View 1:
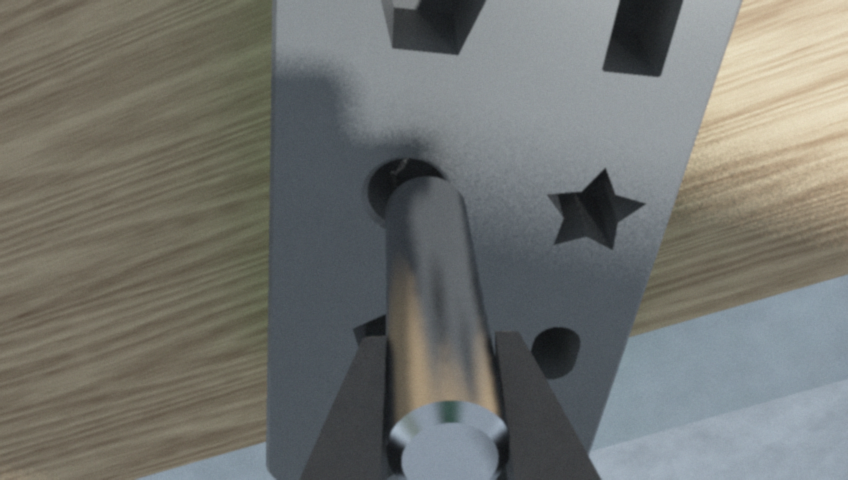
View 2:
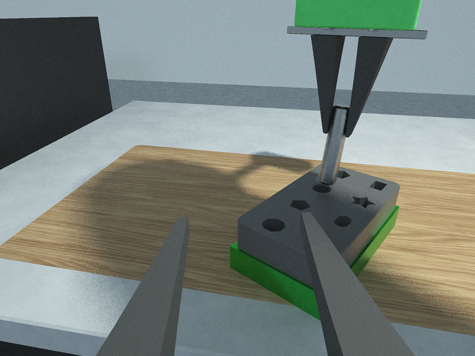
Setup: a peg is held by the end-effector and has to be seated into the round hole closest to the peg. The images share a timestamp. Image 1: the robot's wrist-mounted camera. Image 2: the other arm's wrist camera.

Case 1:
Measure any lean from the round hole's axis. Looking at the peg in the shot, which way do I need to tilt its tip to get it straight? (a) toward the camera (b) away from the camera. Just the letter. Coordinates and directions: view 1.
a

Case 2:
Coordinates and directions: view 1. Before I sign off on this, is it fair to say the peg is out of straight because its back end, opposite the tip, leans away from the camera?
No

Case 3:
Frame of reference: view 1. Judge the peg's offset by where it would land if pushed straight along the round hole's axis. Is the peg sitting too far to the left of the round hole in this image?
No

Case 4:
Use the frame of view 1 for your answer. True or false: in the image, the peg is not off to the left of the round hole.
True

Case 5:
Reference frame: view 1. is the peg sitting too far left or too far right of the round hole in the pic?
too far right

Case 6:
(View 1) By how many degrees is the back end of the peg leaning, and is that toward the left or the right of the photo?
2°, toward the right.

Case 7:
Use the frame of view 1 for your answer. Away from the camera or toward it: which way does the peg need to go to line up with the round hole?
away

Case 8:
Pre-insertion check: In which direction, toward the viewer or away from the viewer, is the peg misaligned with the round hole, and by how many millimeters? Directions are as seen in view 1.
Toward the viewer, 0.9 mm

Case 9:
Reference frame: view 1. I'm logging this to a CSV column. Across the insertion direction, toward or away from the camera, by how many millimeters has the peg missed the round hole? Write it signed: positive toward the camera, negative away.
0.9
